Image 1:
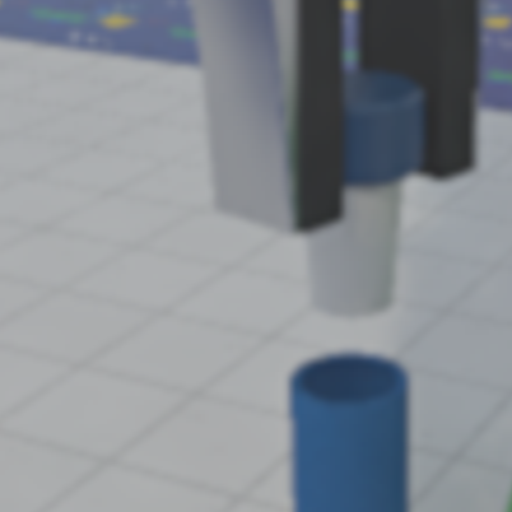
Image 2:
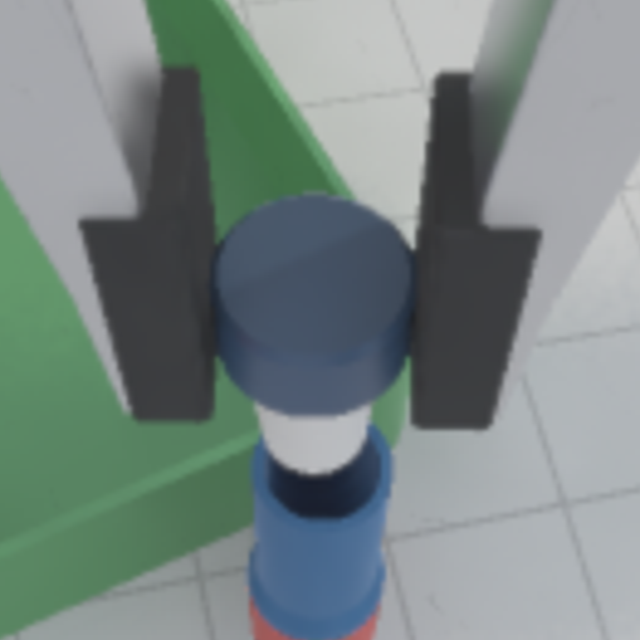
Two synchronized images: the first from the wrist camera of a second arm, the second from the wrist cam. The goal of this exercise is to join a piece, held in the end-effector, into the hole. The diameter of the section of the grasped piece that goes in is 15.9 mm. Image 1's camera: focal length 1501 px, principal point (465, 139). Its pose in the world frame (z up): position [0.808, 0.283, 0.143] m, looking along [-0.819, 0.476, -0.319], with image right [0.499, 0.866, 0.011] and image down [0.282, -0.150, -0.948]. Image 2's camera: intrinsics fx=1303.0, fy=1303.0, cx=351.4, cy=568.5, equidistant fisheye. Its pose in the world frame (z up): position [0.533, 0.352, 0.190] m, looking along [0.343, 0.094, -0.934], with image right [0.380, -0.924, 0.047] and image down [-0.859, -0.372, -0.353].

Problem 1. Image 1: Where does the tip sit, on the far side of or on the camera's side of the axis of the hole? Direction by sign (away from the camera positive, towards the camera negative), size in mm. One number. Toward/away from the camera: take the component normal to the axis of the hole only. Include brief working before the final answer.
Image 1: tip at (352, 300), hole at (349, 379)
Image 2: tip at (314, 425), hole at (322, 467)
Let g be the gap along the axis, d the offset away from image 1's camera, and s the offset to the right in image 1
s ≈ 0.6 mm
In image 1 it looks 12.6 mm out along the axis: 0.89 g + 0.46 d = 12.6
In image 2 it looks 5.3 mm out along the axis: 0.43 g - 0.64 d + 0.64 s = 5.3
Solving: g = 13.5 mm, d = 1.4 mm
Final answer: 1.4

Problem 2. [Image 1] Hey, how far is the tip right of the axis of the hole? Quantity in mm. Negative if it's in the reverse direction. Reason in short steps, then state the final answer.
Tip at (352, 300), hole at (349, 379)
Gap along the axis ≈ 13.5 mm
Pushed straight in, it lands at (353, 375)
Its miss has a component of 3.8 px right
Scale that way ≈ 6.06 px/mm
Offset = 3.8 / 6.06 = 0.6 mm
Final answer: 0.6
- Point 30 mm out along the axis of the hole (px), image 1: (346, 209)
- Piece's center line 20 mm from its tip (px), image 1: (351, 184)
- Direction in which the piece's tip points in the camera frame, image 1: [-0.02, 0.95, 0.30]
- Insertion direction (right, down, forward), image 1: [-0.01, 0.95, 0.32]
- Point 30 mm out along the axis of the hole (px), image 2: (329, 359)
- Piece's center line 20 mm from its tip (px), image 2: (313, 348)
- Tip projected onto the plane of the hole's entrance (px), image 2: (312, 469)
